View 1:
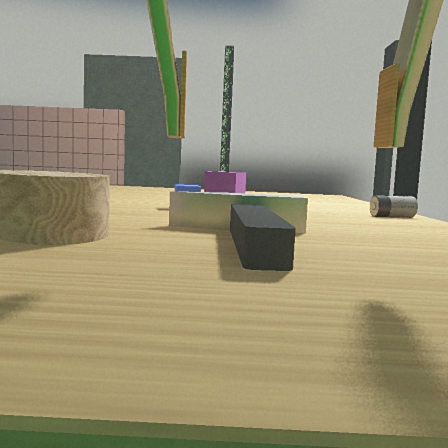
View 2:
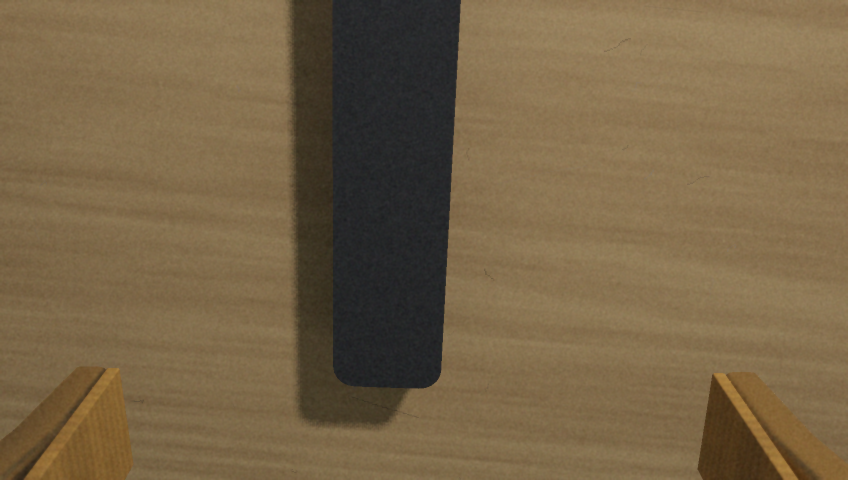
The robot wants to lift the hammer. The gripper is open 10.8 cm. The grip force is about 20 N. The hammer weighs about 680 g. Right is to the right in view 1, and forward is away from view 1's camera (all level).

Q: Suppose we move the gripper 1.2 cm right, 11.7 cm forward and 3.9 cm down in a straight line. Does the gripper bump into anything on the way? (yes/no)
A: no
